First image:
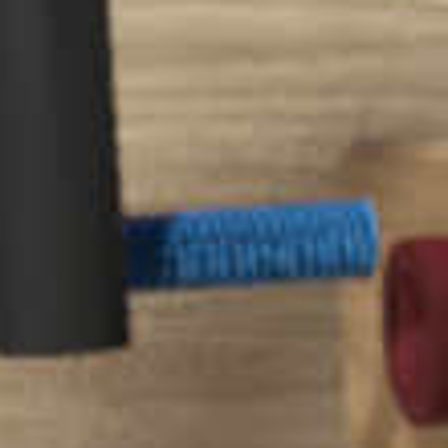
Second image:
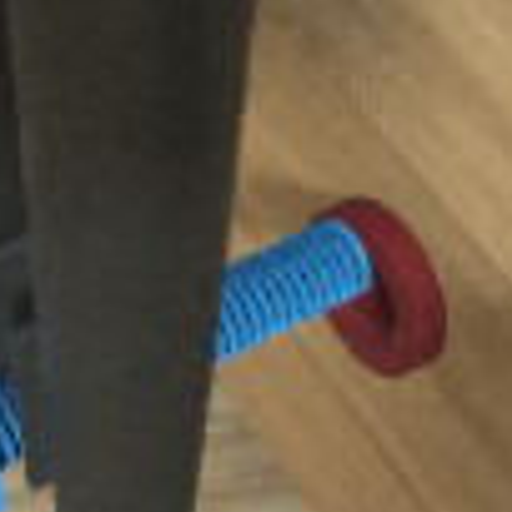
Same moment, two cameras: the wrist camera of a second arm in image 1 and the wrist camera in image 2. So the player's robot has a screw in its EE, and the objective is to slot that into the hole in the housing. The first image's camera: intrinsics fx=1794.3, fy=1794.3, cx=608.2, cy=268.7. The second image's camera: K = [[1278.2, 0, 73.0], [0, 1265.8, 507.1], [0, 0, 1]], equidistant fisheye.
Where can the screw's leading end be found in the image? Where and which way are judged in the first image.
[368, 239]
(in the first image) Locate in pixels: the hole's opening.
[408, 332]
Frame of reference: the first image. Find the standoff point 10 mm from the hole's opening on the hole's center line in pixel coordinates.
[306, 341]
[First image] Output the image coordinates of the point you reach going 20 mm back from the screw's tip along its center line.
[155, 253]
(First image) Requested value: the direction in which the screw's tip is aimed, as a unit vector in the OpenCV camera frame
[0.91, -0.07, 0.40]
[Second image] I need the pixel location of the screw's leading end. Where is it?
[345, 255]
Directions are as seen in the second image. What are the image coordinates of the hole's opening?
[358, 295]
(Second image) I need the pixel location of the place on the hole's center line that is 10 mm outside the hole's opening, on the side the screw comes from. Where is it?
[276, 336]
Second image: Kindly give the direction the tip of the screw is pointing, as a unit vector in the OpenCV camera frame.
[0.87, -0.45, 0.19]
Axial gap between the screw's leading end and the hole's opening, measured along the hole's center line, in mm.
3.6 mm
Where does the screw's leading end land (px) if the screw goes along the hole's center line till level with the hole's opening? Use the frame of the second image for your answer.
[376, 240]
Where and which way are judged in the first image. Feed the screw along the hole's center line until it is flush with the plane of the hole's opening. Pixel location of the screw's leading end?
[404, 236]
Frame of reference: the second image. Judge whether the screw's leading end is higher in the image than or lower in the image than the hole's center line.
Higher
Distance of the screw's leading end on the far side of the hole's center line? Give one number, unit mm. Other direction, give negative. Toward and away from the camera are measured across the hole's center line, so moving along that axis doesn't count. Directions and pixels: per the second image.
-8.5
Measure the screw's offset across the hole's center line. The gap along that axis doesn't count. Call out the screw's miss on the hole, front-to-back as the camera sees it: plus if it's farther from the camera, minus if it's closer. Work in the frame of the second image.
-8.5 mm
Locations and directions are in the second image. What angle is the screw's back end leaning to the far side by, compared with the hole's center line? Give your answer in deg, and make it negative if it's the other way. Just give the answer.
0
